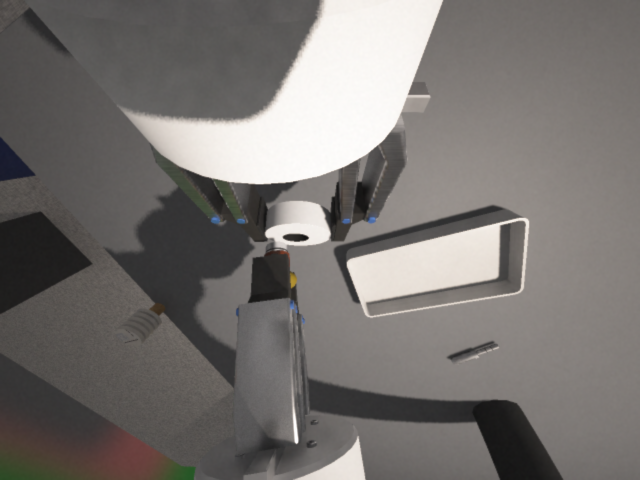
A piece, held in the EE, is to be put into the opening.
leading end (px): (276, 246)
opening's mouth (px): (295, 237)
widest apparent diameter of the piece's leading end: 21 px
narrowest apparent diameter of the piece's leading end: 9 px
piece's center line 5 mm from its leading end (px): (276, 251)
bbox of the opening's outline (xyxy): [282, 233, 309, 241]
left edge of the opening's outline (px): (282, 237)
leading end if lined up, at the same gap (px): (295, 240)
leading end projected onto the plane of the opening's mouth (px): (276, 244)
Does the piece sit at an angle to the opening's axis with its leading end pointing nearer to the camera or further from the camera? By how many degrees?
11° further
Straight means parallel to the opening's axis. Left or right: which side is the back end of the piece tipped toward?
Right
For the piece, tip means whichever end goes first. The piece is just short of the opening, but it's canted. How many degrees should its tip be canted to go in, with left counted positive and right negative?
-5°
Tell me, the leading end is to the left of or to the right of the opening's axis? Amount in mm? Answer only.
14.5 mm left
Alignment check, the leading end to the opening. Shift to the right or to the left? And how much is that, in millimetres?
14.5 mm right
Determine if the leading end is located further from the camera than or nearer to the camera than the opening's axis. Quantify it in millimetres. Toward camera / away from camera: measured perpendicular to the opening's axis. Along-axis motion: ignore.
Hard to tell from this view: probably between 16.0 mm further and 26.0 mm further. I'd look again from closer, or from another side.
